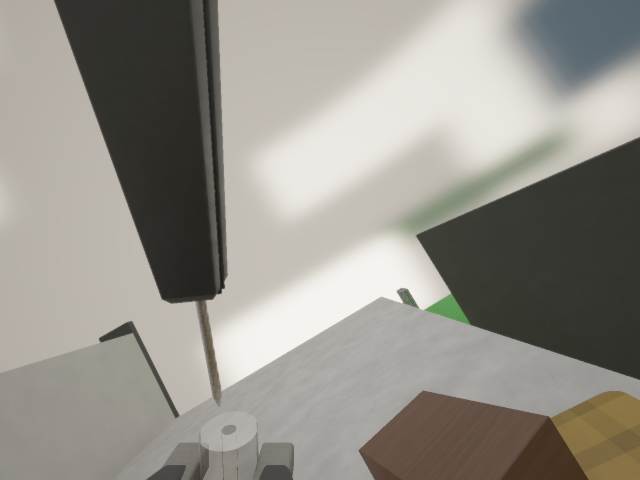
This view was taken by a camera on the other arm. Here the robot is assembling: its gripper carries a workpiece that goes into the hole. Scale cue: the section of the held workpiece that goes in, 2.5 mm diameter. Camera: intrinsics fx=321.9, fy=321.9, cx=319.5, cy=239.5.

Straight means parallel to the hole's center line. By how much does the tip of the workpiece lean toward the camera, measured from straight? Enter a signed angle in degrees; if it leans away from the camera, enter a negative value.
-5.2°

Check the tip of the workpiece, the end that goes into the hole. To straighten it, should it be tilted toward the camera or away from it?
Toward the camera

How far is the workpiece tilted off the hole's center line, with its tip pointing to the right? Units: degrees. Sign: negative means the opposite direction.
6.4

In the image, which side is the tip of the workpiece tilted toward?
Right

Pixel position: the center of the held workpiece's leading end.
(219, 406)

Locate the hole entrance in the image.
(229, 429)

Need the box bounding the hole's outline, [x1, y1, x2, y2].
[221, 424, 236, 434]

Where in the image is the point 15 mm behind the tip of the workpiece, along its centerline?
(210, 357)

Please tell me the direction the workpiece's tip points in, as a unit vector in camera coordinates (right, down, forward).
[0.08, 0.97, 0.23]

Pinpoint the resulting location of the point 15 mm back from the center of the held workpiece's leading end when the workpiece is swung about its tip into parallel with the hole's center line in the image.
(217, 353)

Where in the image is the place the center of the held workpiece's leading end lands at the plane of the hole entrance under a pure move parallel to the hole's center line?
(220, 429)

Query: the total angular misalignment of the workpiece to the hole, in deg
8.3
